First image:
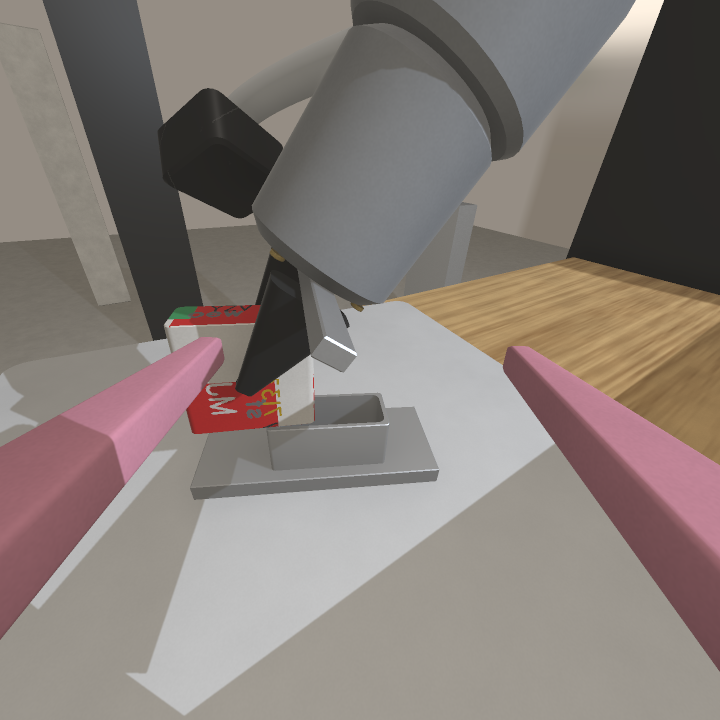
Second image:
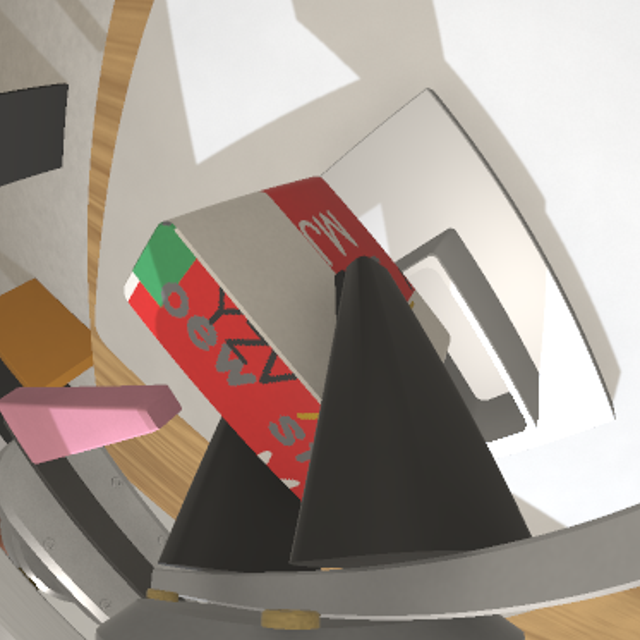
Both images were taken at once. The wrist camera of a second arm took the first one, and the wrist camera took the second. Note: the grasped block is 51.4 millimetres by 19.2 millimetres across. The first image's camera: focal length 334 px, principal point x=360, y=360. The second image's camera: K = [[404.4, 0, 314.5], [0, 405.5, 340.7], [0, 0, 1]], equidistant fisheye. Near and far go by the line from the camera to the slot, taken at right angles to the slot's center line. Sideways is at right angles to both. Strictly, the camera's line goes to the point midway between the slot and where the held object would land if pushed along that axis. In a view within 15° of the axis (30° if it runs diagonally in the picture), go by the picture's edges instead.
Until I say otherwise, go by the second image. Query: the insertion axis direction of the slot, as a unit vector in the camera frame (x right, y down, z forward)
[0.46, -0.47, 0.75]

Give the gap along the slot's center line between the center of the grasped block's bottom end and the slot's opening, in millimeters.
3.9

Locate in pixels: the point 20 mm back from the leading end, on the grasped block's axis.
x=327, y=310

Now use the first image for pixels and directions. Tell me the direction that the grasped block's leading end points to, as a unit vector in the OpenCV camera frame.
[-0.05, 0.87, 0.49]

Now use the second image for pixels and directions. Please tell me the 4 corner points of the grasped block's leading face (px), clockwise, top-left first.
x=317, y=171, x=455, y=340, x=396, y=374, x=268, y=222

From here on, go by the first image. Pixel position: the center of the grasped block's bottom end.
x=256, y=415

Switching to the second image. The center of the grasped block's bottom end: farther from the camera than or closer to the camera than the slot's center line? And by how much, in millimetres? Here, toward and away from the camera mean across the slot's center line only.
9.7 mm closer

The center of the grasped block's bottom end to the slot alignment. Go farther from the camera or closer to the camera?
Farther

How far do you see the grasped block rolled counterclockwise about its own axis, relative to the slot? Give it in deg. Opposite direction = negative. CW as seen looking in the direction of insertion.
+4

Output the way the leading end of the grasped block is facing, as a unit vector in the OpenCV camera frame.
[0.42, -0.45, 0.78]

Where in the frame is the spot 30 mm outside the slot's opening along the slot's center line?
x=424, y=445

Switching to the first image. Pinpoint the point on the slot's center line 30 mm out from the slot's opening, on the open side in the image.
x=328, y=357

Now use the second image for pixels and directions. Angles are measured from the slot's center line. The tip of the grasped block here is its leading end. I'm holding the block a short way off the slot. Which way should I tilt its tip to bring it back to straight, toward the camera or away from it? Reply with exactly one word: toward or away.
toward

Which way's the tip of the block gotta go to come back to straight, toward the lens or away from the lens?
Toward

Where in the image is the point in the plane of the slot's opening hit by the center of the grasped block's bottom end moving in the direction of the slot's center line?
x=366, y=272

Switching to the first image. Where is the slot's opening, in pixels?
x=328, y=409

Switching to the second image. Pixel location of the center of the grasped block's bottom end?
x=360, y=278

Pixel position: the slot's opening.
x=454, y=367

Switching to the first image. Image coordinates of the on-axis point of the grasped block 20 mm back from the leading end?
x=251, y=377

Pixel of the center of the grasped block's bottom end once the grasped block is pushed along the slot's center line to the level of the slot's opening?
x=257, y=421

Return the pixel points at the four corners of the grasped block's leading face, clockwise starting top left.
x=200, y=406, x=312, y=397, x=315, y=423, x=190, y=435

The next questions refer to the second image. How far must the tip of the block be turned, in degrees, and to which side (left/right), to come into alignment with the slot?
2 degrees, right

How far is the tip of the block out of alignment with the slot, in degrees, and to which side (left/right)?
2 degrees, left

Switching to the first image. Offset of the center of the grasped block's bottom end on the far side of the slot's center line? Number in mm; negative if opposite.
-2.8

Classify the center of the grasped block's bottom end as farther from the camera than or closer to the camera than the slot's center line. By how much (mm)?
2.8 mm closer
